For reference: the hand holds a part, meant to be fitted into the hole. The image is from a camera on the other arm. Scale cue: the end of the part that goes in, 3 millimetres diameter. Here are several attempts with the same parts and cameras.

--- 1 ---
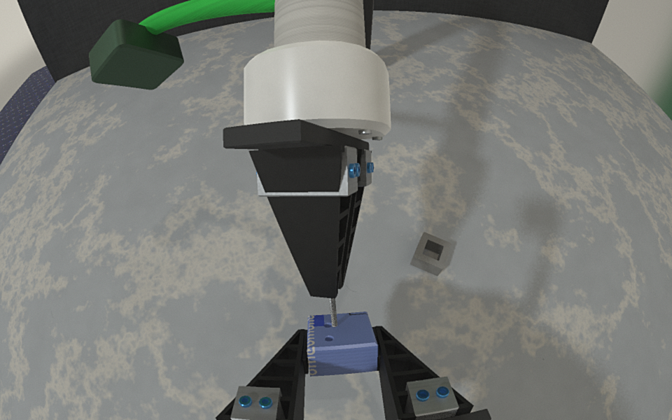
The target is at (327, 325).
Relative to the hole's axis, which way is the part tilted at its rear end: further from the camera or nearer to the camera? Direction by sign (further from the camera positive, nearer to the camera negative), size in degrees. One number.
-6

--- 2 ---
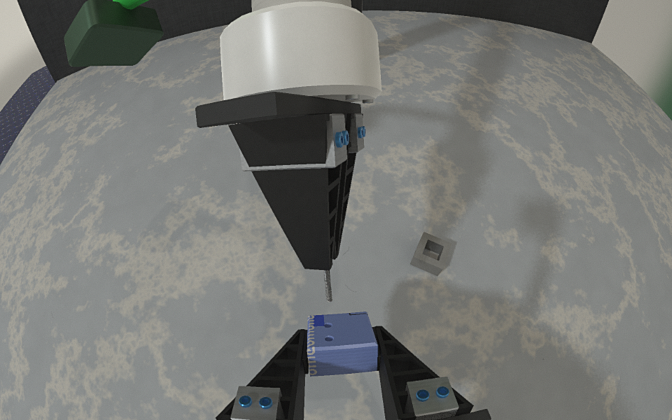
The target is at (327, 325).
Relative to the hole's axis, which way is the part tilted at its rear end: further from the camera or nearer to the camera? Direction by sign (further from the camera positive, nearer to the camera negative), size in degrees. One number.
-5

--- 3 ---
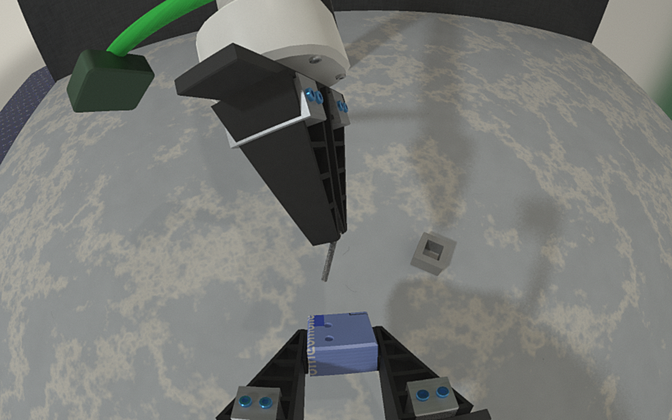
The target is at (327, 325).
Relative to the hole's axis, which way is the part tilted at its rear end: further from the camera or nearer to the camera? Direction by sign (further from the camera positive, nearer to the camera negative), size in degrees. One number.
-5

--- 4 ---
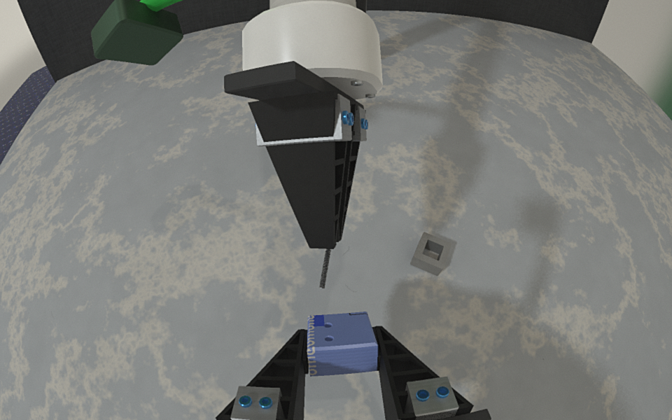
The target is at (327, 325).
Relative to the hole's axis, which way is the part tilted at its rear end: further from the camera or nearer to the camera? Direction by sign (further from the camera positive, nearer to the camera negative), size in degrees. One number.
13

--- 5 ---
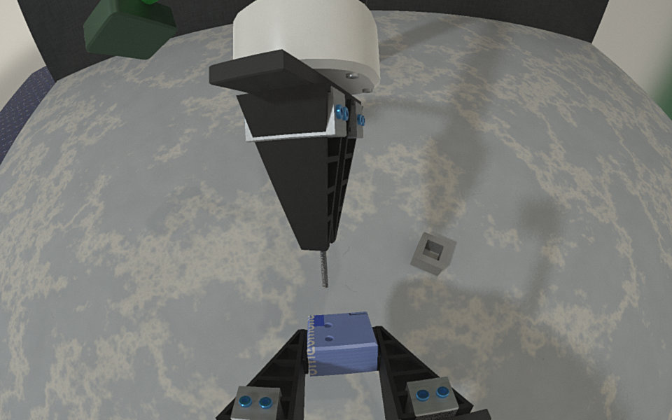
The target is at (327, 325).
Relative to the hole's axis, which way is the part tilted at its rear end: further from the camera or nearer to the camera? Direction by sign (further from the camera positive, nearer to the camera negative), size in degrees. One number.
0

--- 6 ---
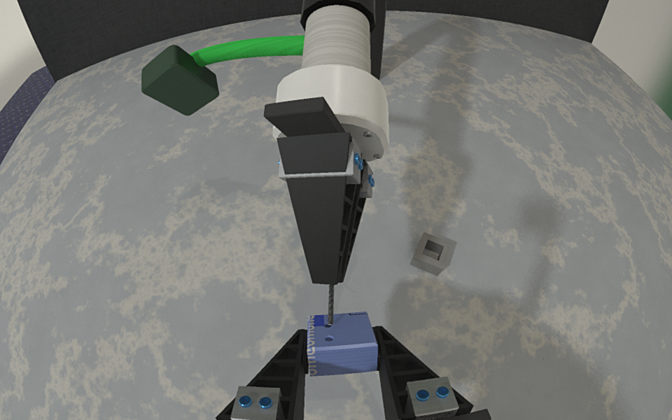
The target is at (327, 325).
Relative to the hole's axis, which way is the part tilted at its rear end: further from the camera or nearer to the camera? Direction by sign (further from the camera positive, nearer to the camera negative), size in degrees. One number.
20

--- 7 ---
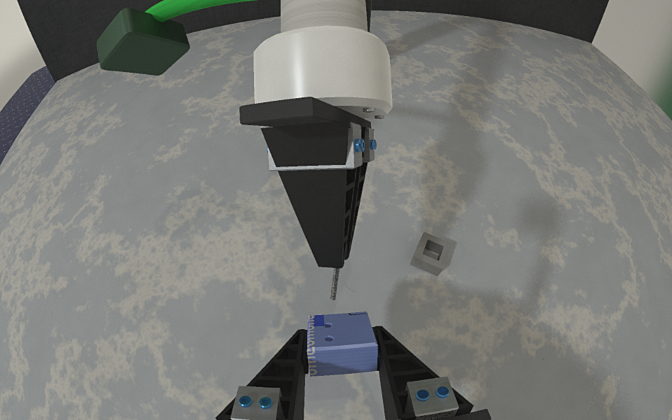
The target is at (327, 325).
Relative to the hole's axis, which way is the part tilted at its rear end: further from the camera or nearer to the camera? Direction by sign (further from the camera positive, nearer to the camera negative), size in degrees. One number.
-3

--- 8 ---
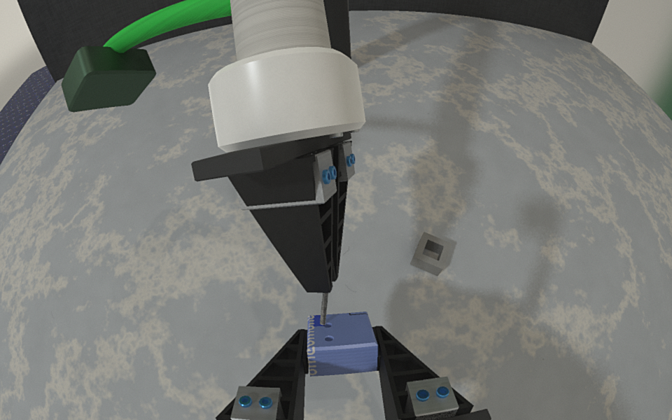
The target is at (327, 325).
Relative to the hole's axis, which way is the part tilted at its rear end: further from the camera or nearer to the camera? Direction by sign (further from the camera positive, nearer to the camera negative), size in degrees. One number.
4
